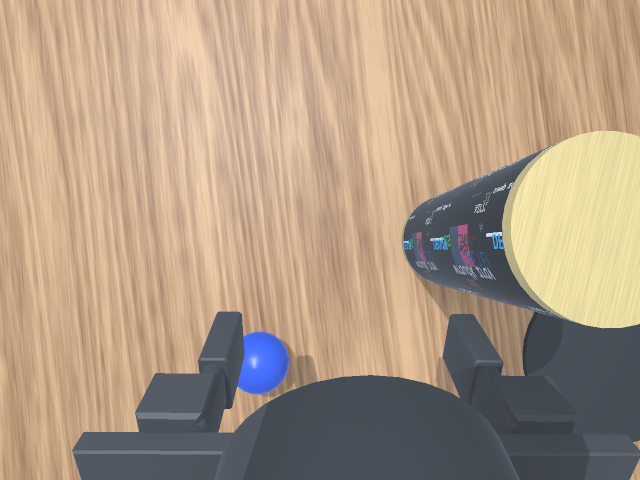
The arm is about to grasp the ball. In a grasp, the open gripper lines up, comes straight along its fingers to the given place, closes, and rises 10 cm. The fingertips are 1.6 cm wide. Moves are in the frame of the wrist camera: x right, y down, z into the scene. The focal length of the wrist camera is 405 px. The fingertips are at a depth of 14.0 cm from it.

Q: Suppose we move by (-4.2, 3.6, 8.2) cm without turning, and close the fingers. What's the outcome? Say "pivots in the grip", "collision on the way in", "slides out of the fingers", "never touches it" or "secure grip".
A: secure grip

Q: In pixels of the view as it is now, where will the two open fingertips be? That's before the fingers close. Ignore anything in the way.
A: (194, 364) and (322, 365)

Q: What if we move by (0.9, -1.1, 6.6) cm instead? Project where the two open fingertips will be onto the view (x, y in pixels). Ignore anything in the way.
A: (285, 283) and (422, 285)

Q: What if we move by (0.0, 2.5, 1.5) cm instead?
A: (250, 391) and (433, 392)

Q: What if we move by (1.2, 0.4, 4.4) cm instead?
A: (289, 320) and (442, 321)

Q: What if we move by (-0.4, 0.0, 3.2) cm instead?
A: (247, 317) and (411, 318)

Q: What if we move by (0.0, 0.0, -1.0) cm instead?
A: (237, 342) and (455, 344)

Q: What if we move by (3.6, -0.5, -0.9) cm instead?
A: (348, 324) and (563, 326)

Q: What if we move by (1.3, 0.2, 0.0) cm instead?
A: (281, 339) and (482, 341)

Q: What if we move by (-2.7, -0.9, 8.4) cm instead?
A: (224, 282) and (350, 283)
